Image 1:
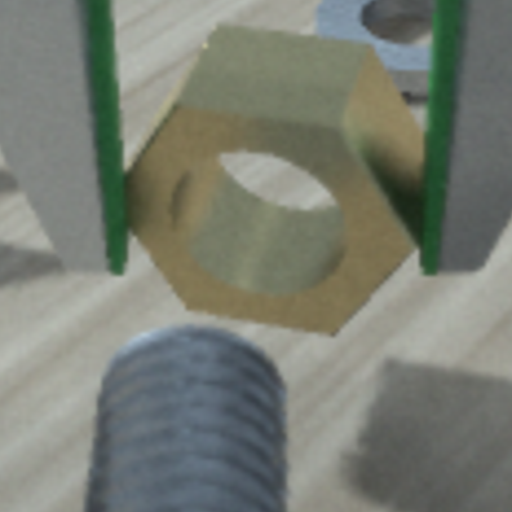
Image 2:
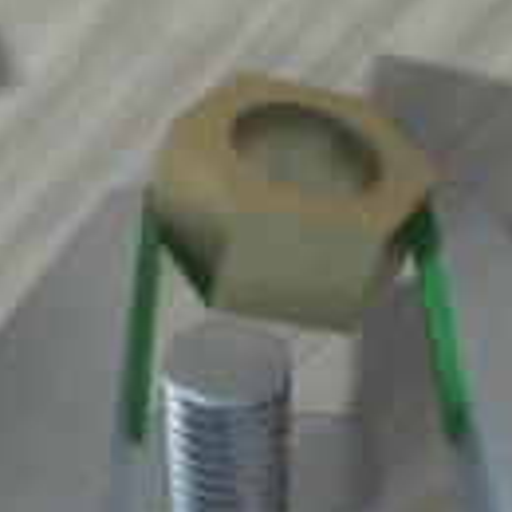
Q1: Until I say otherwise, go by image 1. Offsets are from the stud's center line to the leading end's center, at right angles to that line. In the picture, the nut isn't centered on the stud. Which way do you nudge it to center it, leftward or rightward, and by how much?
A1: Leftward, 3.9 mm

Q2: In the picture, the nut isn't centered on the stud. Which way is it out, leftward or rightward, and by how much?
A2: Rightward, 3.9 mm

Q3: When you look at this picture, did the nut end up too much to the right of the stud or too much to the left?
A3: right

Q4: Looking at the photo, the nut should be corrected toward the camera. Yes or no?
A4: No

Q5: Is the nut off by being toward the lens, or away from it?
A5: Toward the lens, 2.2 mm.

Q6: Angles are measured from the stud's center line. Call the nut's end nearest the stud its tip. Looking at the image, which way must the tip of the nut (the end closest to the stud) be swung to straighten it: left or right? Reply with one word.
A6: right
